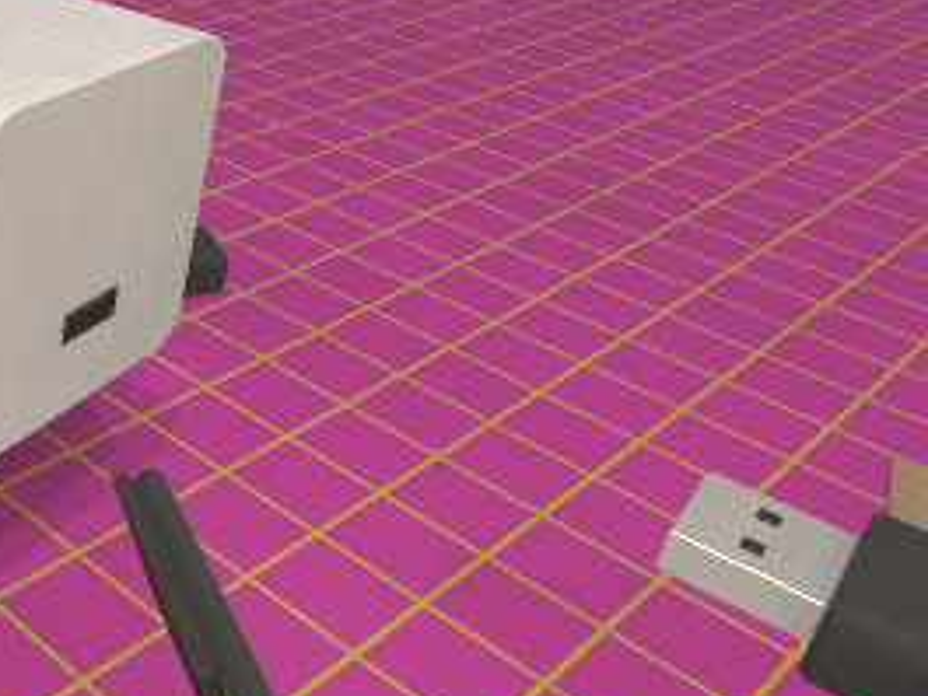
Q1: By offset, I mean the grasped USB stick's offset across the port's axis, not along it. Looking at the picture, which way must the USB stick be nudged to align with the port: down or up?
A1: Down
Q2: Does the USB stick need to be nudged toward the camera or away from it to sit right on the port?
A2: Away from it
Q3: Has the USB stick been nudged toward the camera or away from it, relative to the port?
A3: Toward it
